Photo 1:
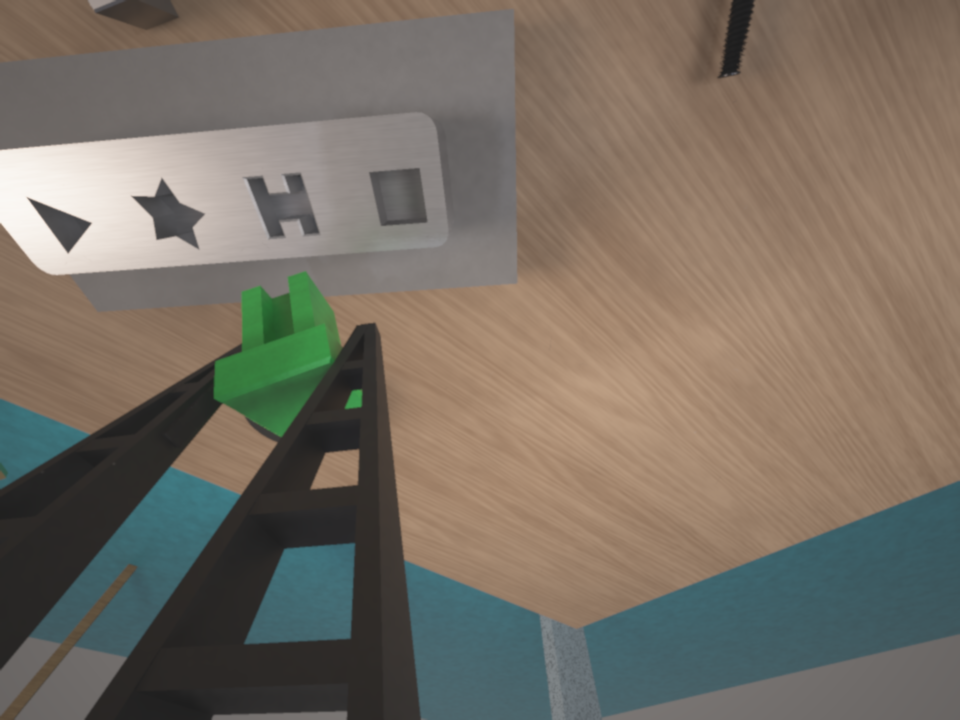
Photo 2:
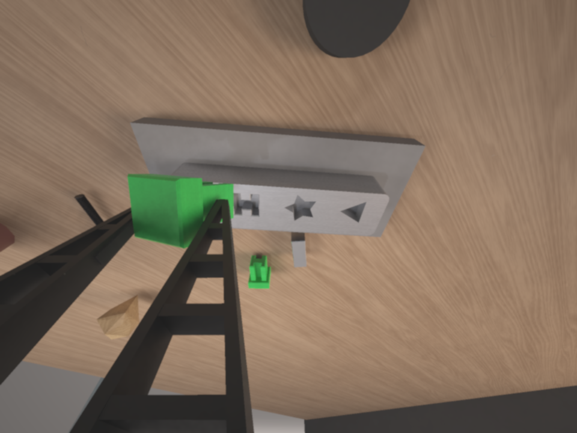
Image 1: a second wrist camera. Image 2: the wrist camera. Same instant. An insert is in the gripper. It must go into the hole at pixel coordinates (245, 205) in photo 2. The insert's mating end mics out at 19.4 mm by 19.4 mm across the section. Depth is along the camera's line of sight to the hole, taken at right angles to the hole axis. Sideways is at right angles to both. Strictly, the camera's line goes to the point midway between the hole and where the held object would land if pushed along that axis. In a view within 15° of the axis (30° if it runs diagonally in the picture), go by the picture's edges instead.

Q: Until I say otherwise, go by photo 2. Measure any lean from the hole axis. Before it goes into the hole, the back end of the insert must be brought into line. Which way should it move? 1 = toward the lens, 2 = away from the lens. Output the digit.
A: 2
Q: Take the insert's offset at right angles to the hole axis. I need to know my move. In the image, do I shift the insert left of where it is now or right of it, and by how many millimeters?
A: Right of it, 16.8 mm
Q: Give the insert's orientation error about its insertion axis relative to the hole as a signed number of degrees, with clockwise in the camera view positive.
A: -5°
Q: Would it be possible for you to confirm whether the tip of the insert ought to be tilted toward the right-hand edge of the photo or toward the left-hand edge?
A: It ought to be tilted toward the left-hand edge.
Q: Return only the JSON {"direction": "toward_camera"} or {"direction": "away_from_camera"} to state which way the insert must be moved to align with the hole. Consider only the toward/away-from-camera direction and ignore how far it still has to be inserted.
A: {"direction": "away_from_camera"}
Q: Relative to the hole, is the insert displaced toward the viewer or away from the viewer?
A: Toward the viewer
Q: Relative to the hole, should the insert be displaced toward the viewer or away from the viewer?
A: Away from the viewer
